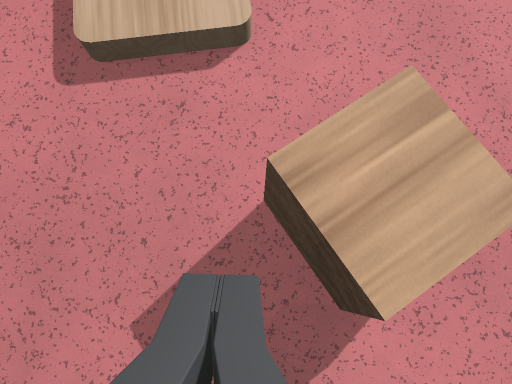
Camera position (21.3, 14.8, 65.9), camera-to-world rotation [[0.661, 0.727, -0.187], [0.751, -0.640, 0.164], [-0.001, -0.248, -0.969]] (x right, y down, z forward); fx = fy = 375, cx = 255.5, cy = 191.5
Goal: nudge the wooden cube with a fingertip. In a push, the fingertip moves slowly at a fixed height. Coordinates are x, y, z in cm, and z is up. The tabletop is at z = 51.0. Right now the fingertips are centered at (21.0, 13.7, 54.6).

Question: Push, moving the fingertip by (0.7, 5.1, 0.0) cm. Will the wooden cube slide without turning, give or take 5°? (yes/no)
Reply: yes

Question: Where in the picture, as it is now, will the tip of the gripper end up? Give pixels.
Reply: (361, 210)

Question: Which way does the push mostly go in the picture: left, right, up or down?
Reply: right

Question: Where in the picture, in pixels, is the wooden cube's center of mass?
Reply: (371, 202)

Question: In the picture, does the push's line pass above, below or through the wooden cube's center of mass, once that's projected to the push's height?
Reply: Through it

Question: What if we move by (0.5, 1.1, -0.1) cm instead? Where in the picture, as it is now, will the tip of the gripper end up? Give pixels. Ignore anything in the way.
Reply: (259, 293)

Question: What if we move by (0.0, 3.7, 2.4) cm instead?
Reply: (329, 205)
